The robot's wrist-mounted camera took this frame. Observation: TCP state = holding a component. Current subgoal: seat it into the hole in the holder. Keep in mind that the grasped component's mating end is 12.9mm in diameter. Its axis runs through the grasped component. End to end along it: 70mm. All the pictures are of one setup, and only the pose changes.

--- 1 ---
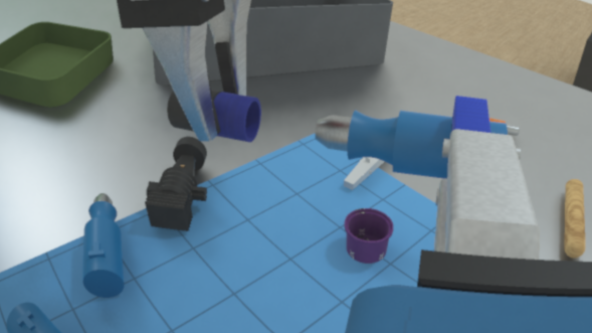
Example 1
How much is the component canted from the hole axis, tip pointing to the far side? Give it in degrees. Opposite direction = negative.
0
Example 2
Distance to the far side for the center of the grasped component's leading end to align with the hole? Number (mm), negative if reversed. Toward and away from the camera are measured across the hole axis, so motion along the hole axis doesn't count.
-0.7
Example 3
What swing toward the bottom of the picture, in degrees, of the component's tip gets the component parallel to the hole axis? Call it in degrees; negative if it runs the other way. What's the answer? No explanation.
0
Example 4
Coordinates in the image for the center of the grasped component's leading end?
x=317, y=129
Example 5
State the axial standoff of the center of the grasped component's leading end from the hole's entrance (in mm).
26.4 mm

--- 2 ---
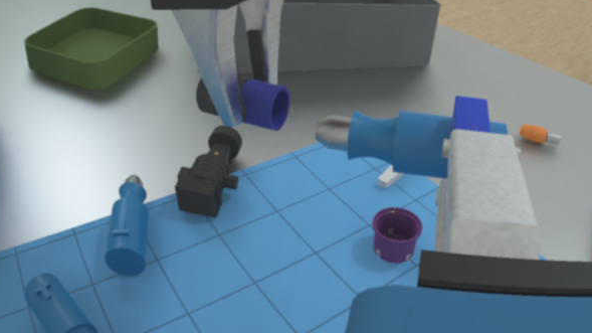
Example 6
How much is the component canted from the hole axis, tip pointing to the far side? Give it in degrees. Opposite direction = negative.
-6
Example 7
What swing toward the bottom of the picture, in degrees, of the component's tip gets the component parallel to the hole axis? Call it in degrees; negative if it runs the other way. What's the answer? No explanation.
-4
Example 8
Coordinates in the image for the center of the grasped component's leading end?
x=317, y=129
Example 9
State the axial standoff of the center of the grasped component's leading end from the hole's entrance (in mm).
16.7 mm

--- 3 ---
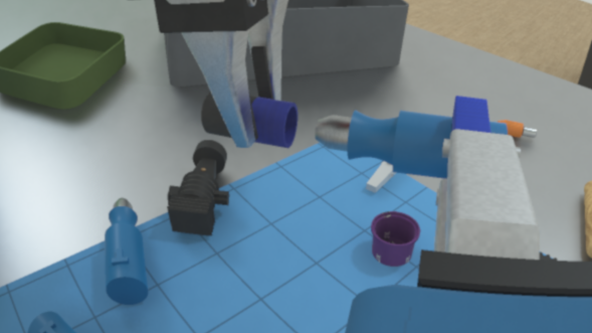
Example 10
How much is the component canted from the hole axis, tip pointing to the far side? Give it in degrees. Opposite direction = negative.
0
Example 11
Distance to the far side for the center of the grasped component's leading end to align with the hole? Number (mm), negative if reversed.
0.0
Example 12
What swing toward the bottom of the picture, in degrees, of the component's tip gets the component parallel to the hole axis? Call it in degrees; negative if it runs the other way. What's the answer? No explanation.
0
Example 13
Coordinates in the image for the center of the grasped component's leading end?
x=317, y=129
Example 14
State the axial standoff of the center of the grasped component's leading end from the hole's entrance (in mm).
10.8 mm

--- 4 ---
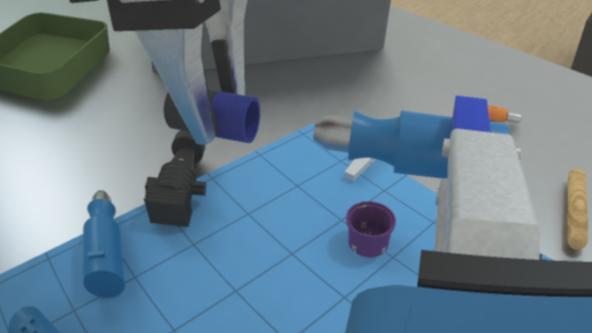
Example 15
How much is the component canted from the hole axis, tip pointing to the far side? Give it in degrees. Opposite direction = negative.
-6
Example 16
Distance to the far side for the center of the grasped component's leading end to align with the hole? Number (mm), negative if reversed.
0.3
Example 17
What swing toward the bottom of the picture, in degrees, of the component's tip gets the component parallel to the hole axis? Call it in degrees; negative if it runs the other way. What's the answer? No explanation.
0
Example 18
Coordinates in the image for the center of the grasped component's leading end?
x=315, y=130
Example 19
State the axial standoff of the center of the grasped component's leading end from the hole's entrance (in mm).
25.1 mm

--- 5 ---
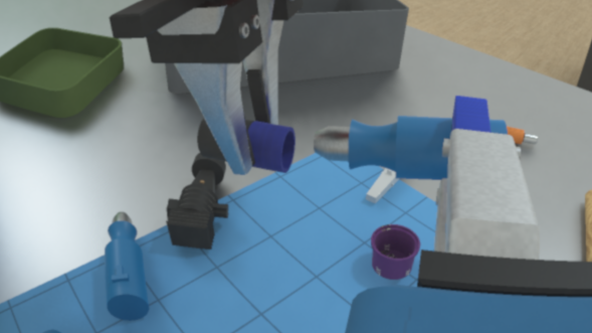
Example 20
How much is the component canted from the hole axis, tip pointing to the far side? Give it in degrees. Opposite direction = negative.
-2
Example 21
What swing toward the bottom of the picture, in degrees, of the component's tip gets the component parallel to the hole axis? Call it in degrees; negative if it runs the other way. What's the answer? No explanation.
-5
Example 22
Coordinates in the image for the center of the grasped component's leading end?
x=315, y=142
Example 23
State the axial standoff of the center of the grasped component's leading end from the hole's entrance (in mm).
10.3 mm

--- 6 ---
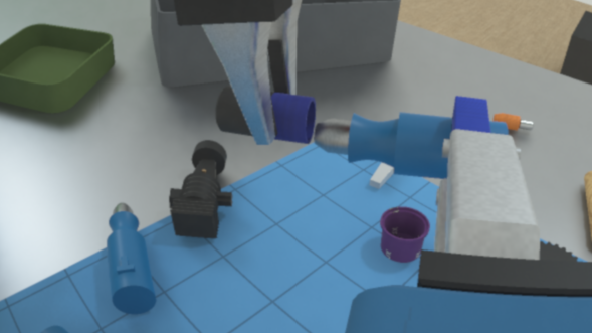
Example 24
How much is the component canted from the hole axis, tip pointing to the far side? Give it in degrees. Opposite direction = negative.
0
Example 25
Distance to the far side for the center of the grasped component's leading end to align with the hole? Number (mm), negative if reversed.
-1.4
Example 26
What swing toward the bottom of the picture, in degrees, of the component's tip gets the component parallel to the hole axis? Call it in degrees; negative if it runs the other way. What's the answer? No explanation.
0
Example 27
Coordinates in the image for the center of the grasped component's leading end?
x=316, y=133
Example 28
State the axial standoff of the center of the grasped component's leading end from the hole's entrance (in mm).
2.4 mm
